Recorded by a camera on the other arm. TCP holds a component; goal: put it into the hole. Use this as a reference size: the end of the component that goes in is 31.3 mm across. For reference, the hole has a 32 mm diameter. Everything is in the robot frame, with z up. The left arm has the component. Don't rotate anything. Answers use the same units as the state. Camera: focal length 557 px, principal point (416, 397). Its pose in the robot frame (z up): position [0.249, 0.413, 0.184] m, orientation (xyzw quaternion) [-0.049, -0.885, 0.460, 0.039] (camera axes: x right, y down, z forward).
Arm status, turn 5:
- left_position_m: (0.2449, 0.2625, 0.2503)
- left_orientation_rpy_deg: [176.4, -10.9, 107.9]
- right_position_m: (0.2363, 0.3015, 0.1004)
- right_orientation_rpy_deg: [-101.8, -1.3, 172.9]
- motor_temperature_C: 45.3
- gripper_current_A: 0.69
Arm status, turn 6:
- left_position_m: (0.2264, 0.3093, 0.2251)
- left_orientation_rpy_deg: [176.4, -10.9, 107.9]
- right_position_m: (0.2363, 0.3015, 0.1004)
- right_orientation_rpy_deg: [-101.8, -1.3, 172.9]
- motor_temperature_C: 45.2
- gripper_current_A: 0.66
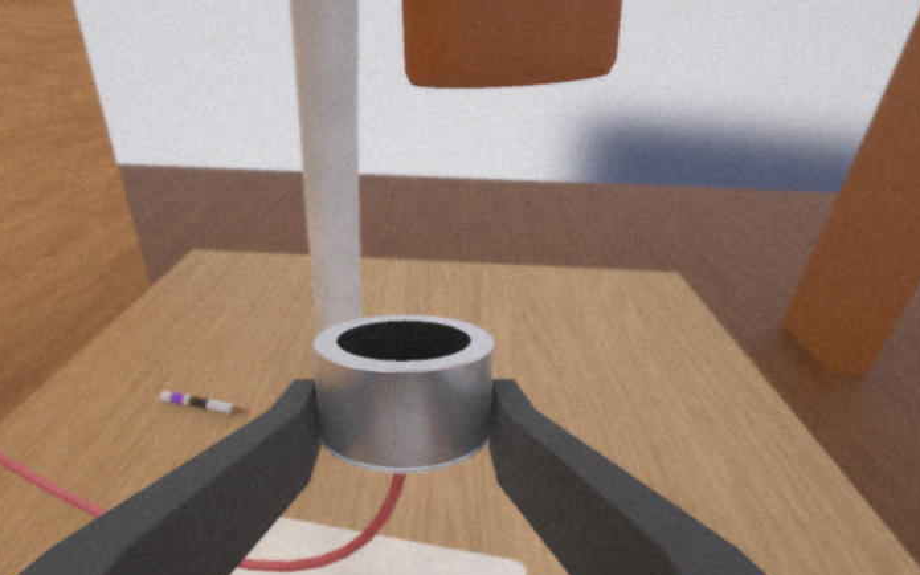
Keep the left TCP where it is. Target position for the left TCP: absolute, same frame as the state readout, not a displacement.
(0.2264, 0.3093, 0.2251)

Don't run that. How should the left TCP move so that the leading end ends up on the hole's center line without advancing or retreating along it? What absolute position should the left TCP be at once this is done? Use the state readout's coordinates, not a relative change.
(0.2394, 0.2781, 0.2188)
